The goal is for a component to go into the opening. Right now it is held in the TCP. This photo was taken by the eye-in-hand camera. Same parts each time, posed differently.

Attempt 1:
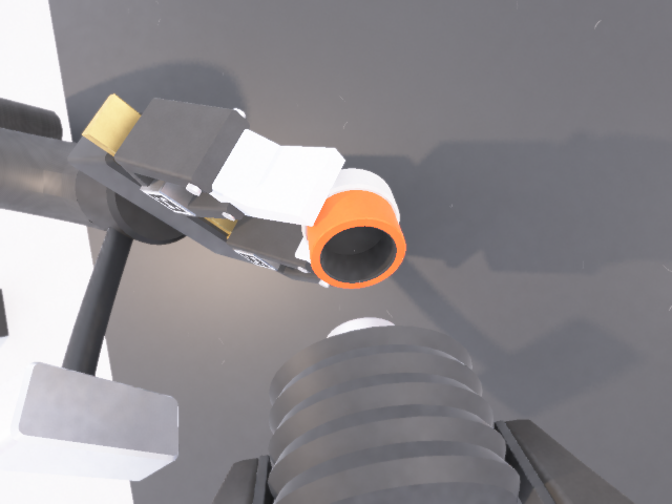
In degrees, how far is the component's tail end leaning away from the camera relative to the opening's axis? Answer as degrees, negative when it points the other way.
-1
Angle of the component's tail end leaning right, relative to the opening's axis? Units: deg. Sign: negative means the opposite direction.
-1
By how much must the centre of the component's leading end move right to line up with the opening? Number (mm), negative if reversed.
4
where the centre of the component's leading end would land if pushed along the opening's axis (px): (346, 261)

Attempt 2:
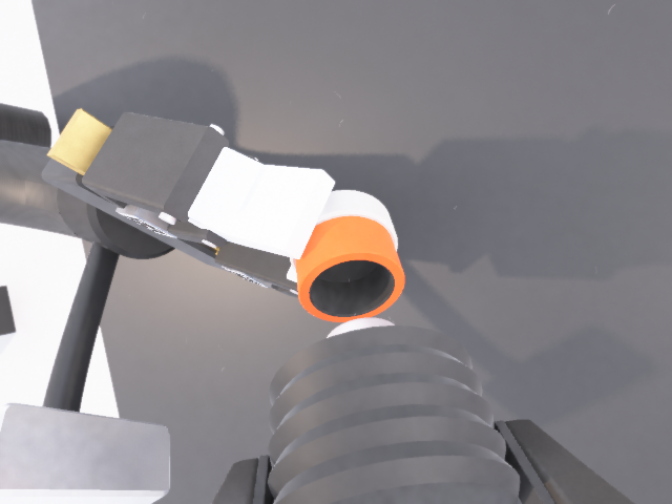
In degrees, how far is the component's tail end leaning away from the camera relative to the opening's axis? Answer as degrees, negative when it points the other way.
-2
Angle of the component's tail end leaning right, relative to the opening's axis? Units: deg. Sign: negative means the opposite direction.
-1
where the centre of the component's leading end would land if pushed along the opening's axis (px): (353, 298)

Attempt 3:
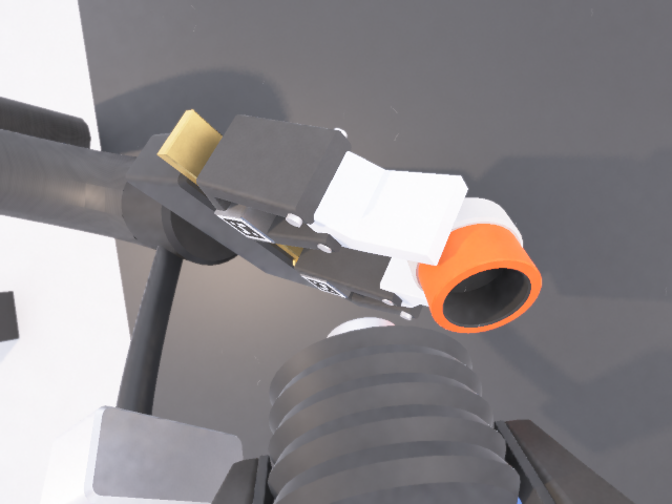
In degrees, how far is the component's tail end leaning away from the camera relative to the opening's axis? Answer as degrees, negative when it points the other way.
0
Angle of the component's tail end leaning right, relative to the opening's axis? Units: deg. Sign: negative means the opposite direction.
0
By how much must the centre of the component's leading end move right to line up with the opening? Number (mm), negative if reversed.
32
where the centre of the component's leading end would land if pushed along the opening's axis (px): (358, 320)

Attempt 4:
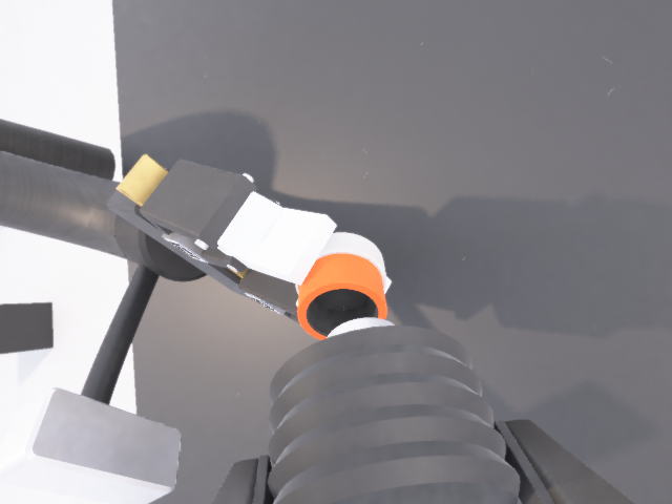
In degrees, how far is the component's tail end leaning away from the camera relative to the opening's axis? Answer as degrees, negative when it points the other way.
4
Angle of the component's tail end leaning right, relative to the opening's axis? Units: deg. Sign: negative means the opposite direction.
5
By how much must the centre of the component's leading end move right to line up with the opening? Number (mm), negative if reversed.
-5
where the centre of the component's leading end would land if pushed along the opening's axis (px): (356, 276)

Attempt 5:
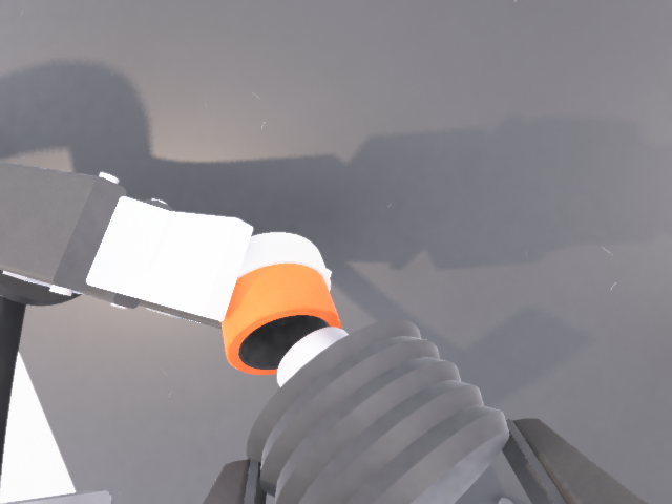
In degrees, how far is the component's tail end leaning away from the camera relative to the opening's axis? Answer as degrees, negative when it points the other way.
-3
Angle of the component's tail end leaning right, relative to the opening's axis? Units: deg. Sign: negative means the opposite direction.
16
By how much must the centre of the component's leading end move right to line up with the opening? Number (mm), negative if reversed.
-5
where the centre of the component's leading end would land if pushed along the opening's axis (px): (306, 337)

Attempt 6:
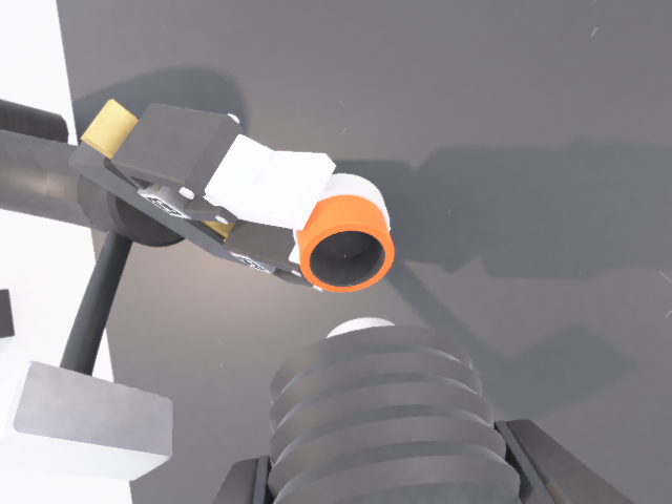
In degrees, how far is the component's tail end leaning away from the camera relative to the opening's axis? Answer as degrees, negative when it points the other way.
0
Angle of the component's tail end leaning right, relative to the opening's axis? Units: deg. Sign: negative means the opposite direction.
0
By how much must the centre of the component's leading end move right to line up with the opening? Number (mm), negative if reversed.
0
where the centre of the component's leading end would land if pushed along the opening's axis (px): (347, 260)
